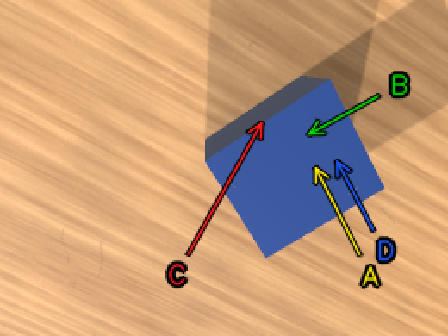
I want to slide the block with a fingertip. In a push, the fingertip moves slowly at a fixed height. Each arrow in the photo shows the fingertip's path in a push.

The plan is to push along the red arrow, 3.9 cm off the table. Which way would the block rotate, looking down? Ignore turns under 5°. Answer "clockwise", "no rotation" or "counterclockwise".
clockwise
